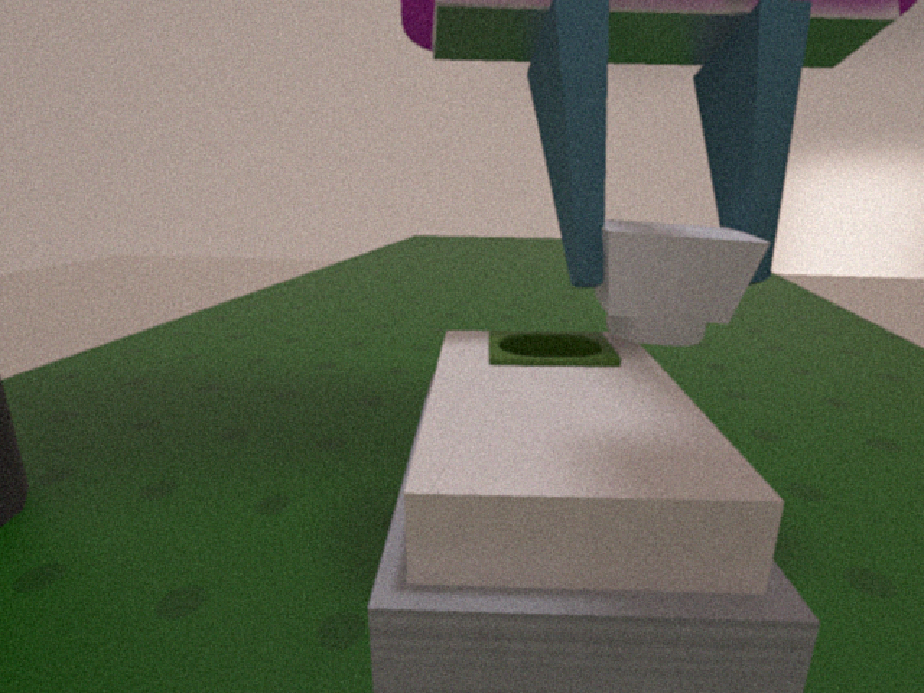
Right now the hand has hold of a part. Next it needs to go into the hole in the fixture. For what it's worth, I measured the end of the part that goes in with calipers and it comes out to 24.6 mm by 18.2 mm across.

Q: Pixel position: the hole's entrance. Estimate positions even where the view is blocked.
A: [550, 344]
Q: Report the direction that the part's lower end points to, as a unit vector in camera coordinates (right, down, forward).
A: [-0.06, 0.93, 0.36]
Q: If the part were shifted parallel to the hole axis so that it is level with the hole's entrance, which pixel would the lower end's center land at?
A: [652, 337]
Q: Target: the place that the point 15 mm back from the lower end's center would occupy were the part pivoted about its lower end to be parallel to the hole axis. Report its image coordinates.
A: [658, 276]
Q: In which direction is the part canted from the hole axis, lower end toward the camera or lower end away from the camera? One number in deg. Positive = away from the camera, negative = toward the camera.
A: 3
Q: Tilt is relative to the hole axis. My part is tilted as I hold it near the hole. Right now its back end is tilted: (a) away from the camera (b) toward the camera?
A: b
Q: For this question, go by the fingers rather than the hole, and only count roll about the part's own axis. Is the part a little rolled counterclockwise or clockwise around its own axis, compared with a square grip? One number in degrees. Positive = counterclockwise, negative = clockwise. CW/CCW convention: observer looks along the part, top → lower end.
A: -7
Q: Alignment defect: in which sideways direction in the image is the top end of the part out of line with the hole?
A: Right
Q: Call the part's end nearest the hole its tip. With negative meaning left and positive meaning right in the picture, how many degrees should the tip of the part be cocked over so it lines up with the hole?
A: 5°
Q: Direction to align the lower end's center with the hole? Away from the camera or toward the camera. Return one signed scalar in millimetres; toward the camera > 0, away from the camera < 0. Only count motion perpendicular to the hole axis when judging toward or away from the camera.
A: 13.1
